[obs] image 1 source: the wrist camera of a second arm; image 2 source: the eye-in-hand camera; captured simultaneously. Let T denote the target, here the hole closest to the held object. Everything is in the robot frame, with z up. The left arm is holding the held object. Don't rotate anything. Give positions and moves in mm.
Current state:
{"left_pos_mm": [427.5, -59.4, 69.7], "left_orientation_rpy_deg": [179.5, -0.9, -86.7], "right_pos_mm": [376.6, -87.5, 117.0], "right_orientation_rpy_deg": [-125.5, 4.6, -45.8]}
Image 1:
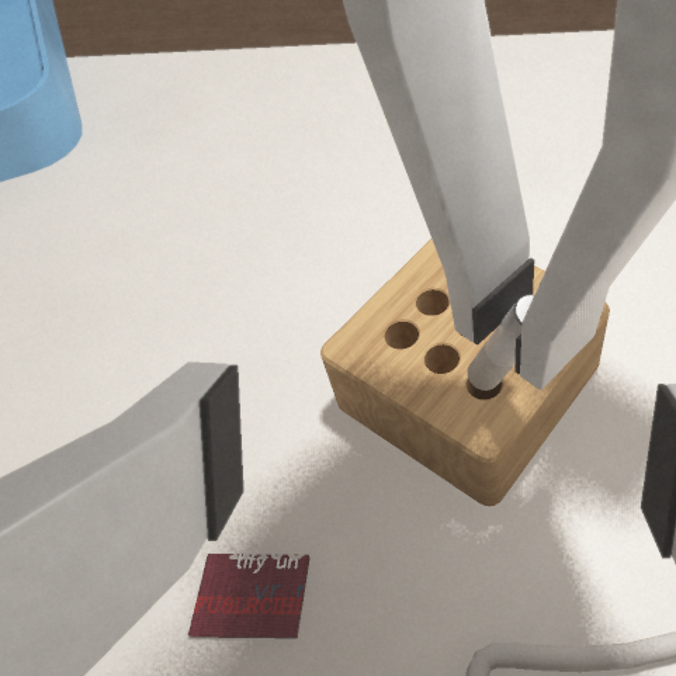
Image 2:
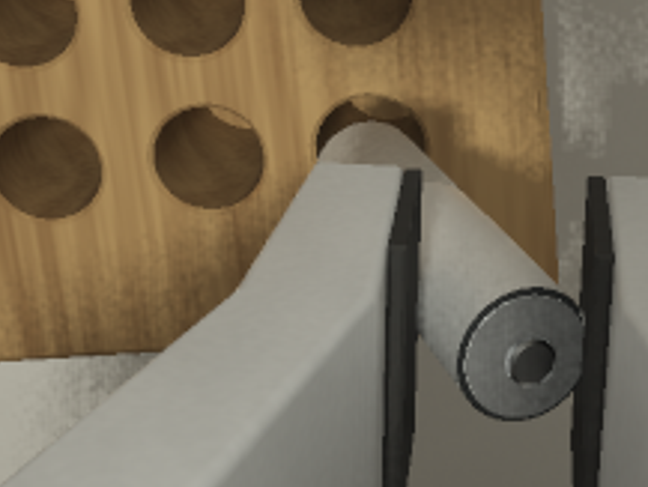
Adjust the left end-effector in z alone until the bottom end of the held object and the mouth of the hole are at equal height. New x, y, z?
[427.5, -59.4, 64.5]
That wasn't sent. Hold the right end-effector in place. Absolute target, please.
[376.6, -87.5, 117.0]
